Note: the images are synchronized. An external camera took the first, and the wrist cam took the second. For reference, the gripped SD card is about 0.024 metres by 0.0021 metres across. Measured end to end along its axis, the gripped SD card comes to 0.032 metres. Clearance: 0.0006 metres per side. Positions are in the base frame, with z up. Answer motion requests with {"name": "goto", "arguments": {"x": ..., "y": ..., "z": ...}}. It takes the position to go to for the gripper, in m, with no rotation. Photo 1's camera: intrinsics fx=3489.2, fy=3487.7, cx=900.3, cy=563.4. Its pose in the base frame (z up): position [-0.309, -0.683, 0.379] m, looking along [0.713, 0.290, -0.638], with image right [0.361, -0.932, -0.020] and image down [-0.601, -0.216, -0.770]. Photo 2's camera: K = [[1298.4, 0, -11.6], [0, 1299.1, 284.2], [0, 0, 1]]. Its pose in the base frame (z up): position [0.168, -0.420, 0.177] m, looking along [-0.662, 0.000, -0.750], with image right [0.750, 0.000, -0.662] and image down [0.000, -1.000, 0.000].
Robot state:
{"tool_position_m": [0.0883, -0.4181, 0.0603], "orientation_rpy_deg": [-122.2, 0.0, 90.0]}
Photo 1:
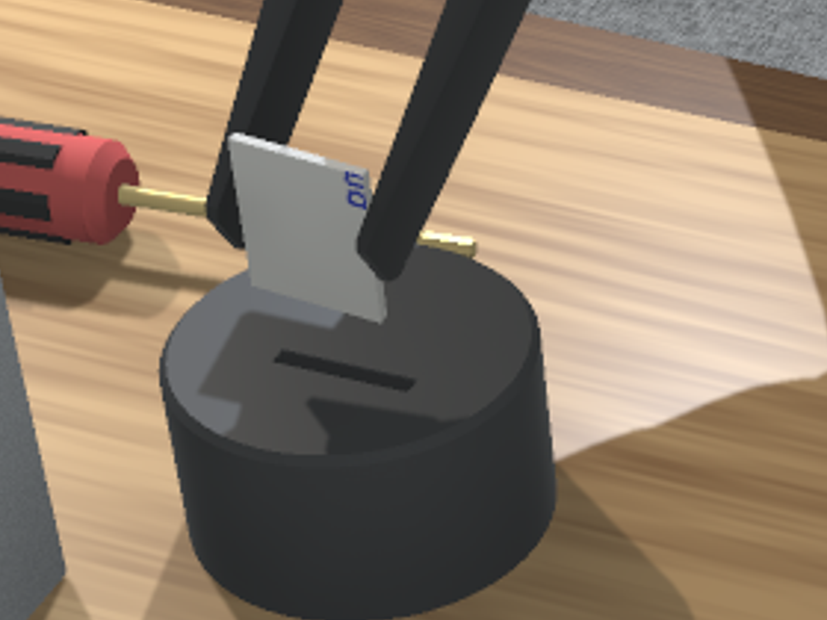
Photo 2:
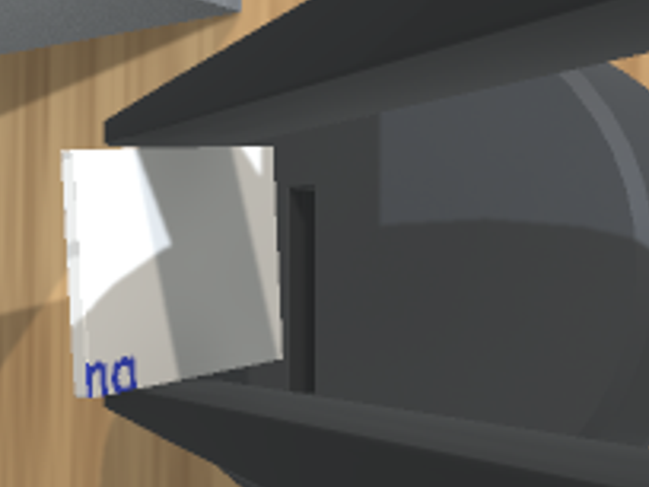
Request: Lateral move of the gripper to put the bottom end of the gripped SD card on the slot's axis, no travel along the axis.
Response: {"name": "goto", "arguments": {"x": 0.0860, "y": -0.4225, "z": 0.0603}}
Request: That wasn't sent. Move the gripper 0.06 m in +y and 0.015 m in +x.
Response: {"name": "goto", "arguments": {"x": 0.1033, "y": -0.3581, "z": 0.0603}}
